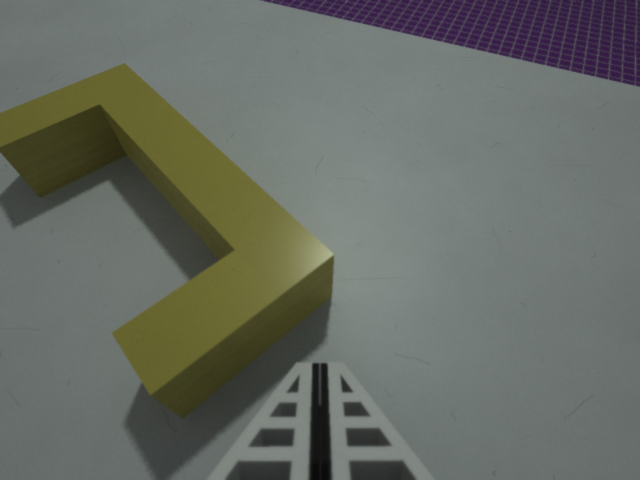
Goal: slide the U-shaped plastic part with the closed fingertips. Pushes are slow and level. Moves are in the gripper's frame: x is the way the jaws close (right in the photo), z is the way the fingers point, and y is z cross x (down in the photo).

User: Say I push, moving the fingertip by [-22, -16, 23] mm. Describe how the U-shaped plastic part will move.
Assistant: It slides along with almost no turn.

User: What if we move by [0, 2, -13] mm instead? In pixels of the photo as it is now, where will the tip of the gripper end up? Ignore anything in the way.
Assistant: [320, 410]

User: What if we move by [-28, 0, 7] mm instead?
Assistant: [230, 357]
